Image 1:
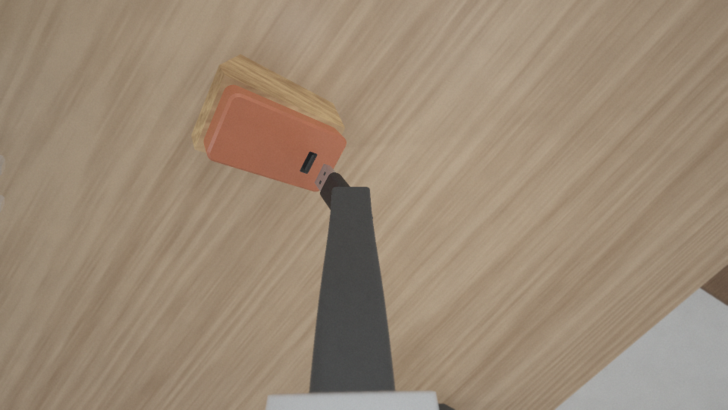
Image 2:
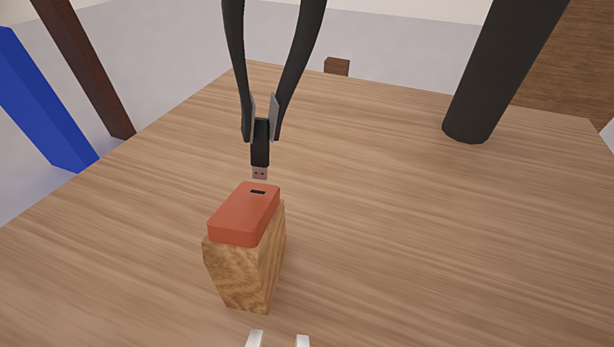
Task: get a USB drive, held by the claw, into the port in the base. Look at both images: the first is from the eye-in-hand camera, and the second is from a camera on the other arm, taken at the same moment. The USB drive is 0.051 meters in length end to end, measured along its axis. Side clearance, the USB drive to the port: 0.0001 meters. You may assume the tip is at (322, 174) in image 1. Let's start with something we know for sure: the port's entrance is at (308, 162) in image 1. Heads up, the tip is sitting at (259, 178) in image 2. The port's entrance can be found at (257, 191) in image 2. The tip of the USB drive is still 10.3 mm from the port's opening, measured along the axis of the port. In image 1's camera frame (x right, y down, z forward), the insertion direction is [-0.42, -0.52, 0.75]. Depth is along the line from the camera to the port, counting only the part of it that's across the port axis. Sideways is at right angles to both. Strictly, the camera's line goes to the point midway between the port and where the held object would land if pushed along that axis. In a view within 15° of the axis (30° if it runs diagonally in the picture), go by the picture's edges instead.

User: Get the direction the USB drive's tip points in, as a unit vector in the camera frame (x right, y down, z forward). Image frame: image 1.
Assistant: [-0.42, -0.52, 0.75]
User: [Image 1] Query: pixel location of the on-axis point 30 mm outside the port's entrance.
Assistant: (327, 189)
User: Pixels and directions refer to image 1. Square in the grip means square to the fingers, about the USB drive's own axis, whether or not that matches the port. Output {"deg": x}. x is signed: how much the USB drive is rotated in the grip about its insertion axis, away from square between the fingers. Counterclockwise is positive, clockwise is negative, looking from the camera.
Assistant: {"deg": -30}
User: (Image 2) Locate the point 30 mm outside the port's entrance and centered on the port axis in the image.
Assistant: (257, 158)
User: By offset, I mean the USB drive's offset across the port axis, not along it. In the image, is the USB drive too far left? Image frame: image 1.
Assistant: No
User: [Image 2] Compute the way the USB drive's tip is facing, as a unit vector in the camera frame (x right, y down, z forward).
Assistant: [-0.08, 0.90, 0.44]
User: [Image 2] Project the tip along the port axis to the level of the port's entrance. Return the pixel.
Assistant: (260, 189)
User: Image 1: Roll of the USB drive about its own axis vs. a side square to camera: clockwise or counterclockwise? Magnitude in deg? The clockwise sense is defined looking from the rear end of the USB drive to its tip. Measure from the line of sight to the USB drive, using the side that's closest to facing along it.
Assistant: counterclockwise, 31 degrees
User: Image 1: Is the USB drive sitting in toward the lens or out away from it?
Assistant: out
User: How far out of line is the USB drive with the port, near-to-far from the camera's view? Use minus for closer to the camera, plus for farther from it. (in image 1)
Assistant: +4.4 mm
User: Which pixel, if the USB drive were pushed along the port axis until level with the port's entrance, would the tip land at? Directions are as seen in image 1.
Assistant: (316, 165)
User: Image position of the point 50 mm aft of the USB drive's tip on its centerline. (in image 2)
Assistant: (259, 119)
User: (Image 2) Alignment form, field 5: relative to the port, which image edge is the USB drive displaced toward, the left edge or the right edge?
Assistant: Right edge
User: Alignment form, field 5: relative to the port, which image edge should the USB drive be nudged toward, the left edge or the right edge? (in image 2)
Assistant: Left edge
